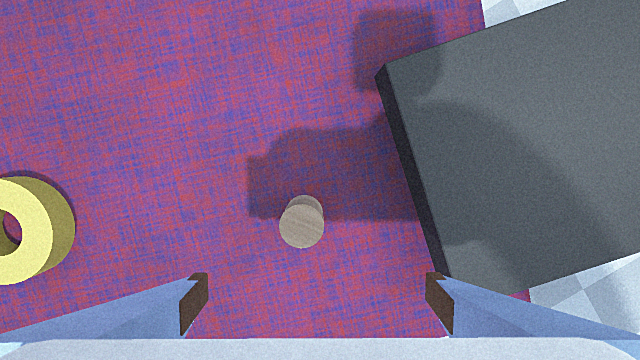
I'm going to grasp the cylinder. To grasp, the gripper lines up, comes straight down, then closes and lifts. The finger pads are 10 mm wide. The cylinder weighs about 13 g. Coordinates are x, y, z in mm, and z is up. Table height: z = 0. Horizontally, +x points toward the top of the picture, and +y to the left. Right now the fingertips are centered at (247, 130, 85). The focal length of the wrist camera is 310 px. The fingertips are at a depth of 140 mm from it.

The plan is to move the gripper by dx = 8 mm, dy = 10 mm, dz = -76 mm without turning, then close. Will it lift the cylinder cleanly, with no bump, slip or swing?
Yes.

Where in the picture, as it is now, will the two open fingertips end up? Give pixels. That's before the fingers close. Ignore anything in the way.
(232, 227) and (373, 227)

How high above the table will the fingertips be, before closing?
10 mm
